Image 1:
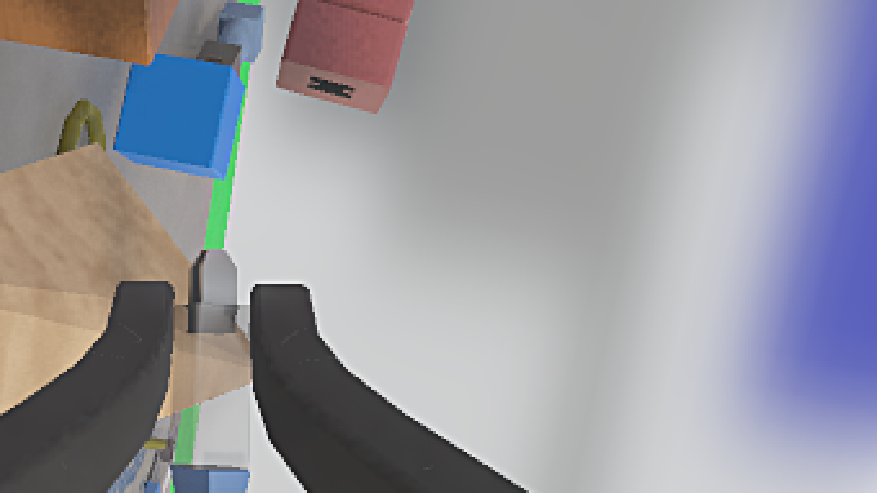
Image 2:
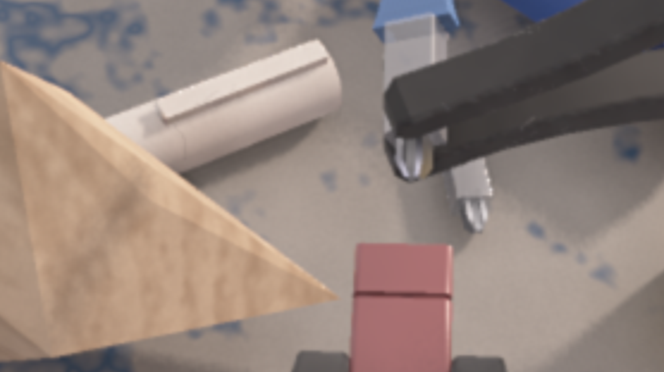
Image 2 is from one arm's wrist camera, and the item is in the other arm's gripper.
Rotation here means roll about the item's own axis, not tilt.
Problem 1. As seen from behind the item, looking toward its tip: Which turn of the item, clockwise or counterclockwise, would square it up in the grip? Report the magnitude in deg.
counterclockwise, 22 deg
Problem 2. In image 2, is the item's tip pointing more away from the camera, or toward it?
toward
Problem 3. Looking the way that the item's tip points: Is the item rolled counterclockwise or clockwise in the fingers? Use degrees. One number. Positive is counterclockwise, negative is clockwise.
-22
